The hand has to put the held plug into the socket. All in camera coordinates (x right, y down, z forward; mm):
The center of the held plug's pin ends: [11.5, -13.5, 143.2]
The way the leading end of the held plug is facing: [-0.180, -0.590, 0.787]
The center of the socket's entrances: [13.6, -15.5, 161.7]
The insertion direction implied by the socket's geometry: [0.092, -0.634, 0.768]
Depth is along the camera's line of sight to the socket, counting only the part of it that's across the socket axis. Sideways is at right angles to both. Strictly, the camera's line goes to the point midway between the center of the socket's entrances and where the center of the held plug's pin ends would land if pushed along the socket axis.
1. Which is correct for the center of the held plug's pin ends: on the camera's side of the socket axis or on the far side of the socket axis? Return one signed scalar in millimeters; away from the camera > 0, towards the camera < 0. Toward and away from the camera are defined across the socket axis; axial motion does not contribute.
-10.2
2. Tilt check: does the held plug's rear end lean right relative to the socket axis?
Yes
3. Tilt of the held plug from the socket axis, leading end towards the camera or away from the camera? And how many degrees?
Away, 3°
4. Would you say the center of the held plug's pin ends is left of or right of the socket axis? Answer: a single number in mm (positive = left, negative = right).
0.6
